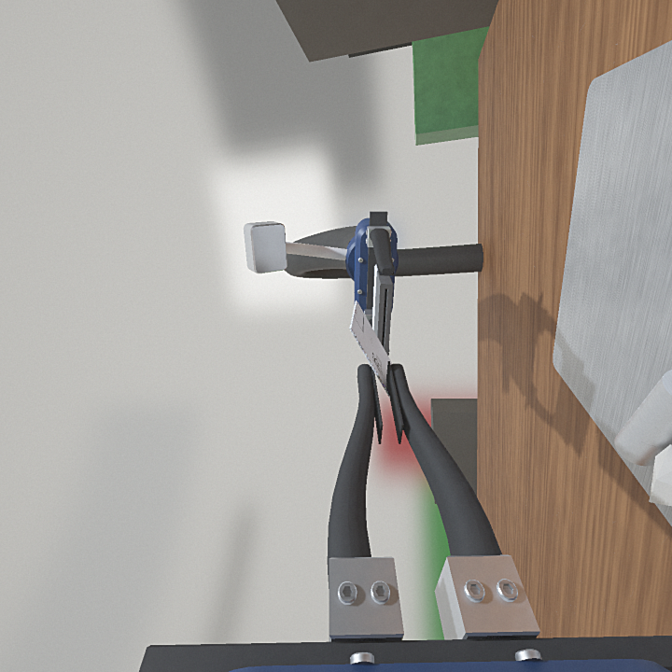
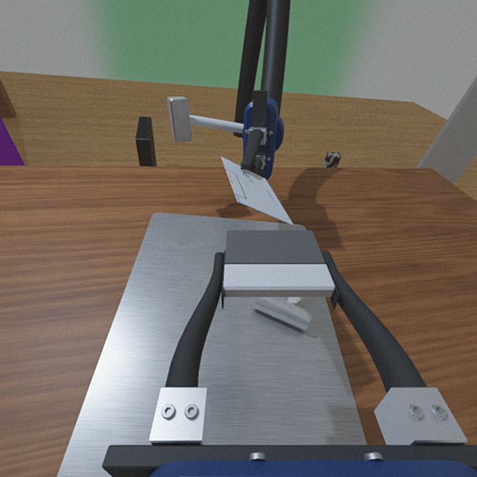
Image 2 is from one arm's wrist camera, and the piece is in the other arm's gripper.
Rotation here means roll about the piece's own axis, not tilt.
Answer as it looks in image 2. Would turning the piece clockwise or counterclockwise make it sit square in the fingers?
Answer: Counterclockwise
